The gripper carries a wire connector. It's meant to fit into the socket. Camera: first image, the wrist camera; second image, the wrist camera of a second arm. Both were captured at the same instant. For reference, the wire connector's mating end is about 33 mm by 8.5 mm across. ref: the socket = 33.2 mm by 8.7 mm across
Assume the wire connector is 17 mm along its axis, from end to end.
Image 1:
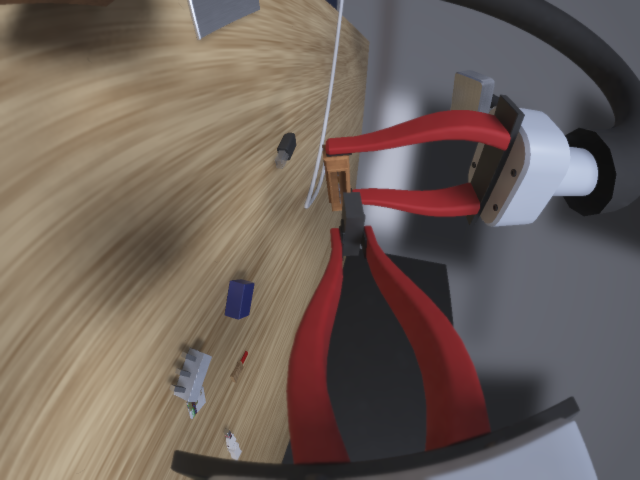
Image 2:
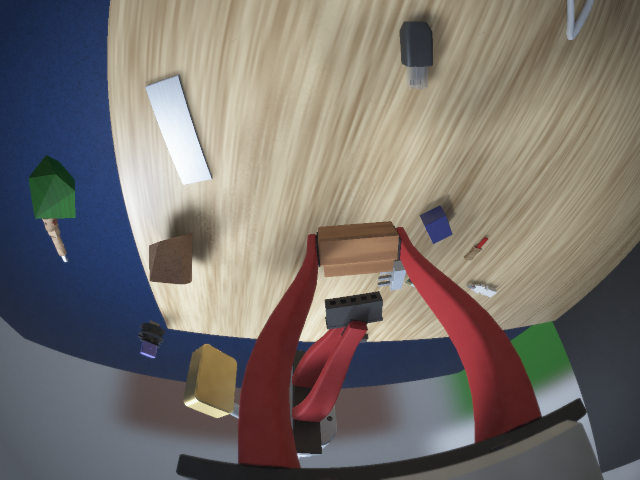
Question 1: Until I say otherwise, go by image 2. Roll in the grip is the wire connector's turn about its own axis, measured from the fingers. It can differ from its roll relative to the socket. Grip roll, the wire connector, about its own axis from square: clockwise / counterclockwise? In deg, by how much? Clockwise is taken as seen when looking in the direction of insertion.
clockwise, 2 degrees

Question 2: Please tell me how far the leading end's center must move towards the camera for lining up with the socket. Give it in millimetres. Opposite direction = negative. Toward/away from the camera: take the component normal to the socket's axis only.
-4.1

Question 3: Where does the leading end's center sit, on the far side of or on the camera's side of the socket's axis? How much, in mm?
camera's side, 4.1 mm

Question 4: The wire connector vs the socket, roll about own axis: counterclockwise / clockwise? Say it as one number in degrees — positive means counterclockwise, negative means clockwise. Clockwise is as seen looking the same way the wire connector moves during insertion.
-6

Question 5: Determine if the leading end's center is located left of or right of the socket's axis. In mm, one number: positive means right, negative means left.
-2.8
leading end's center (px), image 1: (349, 212)
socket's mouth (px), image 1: (339, 191)
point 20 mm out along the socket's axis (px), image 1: (342, 217)
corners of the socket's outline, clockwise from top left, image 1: (330, 172), (345, 170), (347, 208), (334, 210)
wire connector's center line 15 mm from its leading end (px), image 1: (352, 234)
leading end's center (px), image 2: (353, 299)
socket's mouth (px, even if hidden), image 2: (357, 268)
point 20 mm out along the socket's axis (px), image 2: (358, 295)
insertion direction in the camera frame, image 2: [-0.09, -0.86, -0.50]
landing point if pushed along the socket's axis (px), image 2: (352, 273)
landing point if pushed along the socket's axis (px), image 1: (345, 187)

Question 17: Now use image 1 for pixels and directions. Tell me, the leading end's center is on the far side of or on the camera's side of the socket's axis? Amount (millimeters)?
camera's side, 3.0 mm

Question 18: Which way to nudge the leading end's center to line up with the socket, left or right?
left

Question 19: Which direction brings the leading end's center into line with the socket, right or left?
left
